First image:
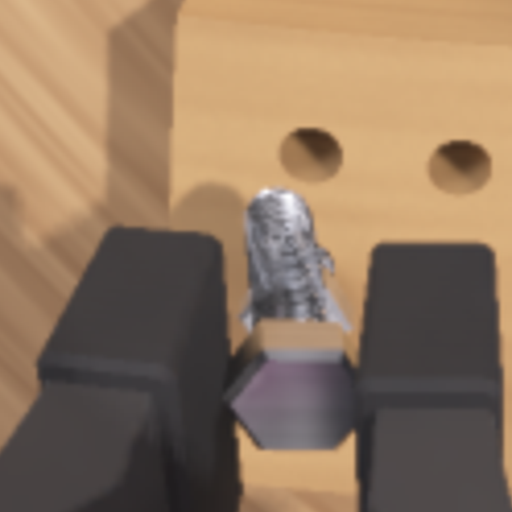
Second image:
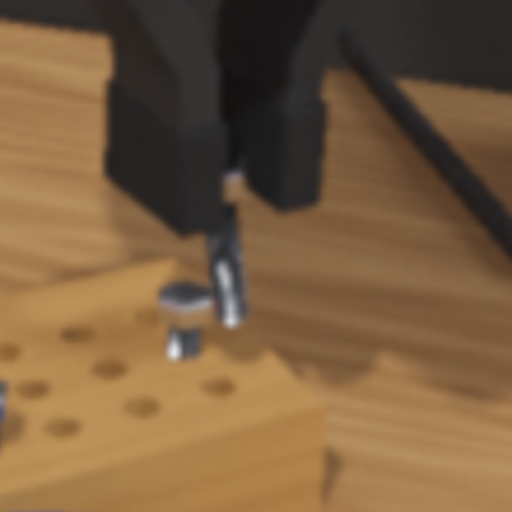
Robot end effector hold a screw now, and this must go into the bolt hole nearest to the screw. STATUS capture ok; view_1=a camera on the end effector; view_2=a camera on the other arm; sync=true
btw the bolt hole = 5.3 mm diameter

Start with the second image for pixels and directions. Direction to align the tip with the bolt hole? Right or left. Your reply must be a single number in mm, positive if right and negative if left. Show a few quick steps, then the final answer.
Tip at (231, 315), bolt hole at (218, 387)
Gap along the axis ≈ 11.7 mm
Pushed straight in, it lands at (229, 386)
Its miss has a component of 11.0 px right
Scale that way ≈ 6.95 px/mm
Offset = 11.0 / 6.95 = 1.6 mm
So: -1.6
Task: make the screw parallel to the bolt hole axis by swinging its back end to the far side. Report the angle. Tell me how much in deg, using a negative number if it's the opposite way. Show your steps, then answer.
Tip at (231, 315)
10 mm back along its center line: (224, 255)
If it were straight, that would be at (233, 252)
The difference has a component of 2.8 px to the near side
At about 3.51 px/mm, that's 2.8 / 3.51 = 0.8 mm
Its back end leans asin(0.8 / 10) = 5° that way, so its tip points to the far side
So: 5
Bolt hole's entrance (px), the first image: (310, 155)
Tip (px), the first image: (278, 215)
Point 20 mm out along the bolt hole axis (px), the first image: (289, 279)
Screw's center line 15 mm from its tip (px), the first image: (290, 323)
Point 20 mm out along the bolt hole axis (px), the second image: (221, 263)
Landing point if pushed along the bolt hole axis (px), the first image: (292, 149)
